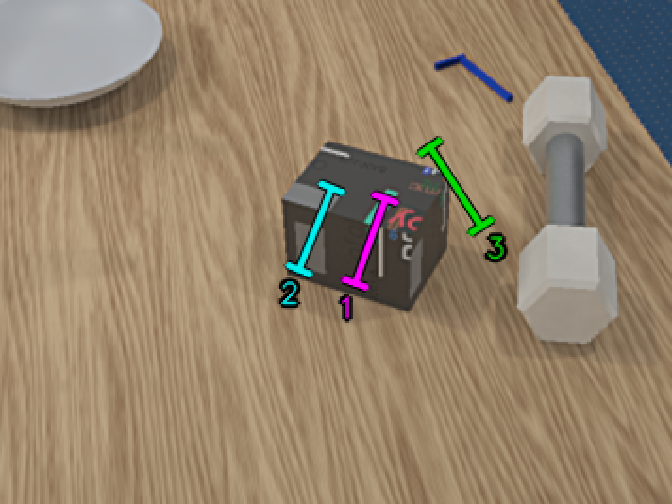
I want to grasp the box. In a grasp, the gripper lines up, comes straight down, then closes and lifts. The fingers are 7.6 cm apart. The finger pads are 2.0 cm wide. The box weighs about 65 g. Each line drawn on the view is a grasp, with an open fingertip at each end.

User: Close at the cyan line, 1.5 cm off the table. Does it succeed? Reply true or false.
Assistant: true
